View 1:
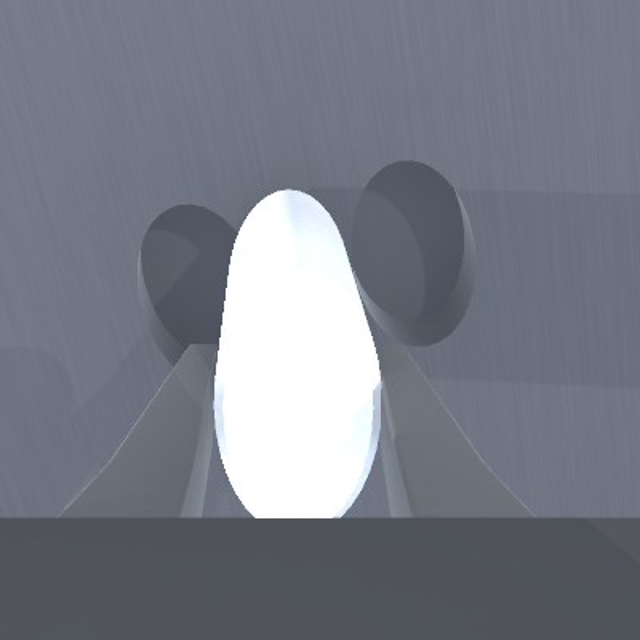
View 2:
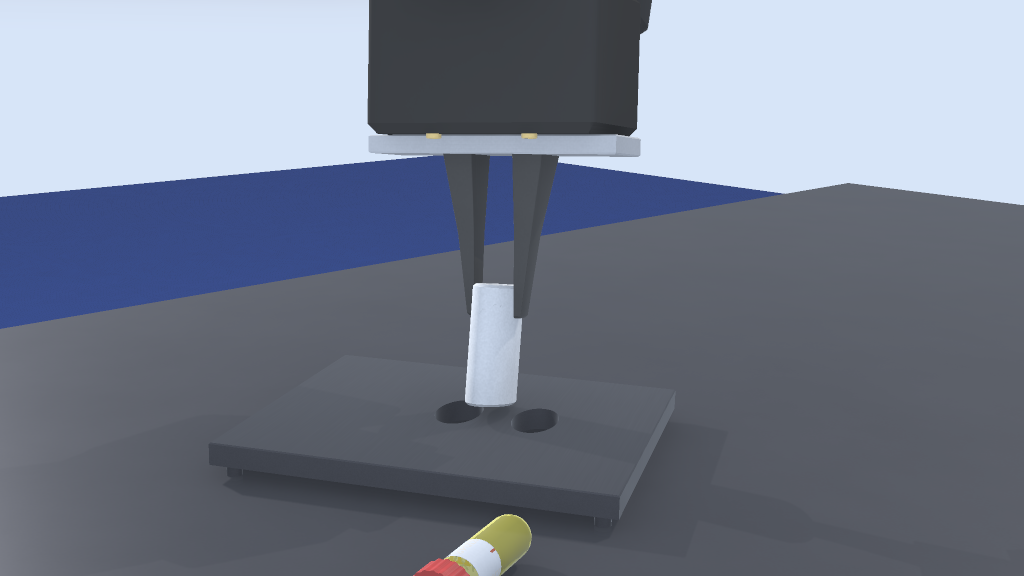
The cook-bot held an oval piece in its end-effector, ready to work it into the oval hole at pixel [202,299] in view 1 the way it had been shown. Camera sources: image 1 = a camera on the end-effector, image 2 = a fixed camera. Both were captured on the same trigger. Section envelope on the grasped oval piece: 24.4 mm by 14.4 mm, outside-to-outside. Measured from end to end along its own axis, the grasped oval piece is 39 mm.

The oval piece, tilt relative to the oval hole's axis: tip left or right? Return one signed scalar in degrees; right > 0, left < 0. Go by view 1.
2

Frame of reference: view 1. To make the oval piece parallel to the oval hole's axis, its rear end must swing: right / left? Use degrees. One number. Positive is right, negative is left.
2

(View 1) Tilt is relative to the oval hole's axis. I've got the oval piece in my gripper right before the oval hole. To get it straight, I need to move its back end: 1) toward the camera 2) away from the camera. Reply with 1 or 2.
2

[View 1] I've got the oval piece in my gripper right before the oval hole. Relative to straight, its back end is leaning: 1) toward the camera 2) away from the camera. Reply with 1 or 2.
1

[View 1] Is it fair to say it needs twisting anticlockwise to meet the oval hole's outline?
Yes

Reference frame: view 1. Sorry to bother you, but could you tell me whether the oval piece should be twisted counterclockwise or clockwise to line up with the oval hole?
Counterclockwise

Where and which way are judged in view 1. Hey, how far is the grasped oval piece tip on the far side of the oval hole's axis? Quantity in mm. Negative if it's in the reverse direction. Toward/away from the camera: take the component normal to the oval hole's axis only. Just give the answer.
-2

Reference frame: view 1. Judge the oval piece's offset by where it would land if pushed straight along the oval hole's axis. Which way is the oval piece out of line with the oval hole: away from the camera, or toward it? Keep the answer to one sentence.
It is out of line toward the camera.

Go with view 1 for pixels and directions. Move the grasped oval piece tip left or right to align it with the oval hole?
Left
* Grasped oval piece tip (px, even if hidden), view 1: (289, 291)
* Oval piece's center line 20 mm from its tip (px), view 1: (293, 341)
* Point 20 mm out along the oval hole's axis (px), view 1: (201, 383)
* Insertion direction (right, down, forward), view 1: [-0.07, -0.43, 0.90]
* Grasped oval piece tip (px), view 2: (490, 403)
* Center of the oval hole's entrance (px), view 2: (459, 411)
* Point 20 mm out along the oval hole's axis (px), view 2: (460, 353)
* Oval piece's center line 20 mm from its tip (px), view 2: (494, 342)
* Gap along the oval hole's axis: 4 mm
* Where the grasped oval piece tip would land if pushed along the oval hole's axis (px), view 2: (490, 414)
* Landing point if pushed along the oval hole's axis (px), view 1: (287, 277)
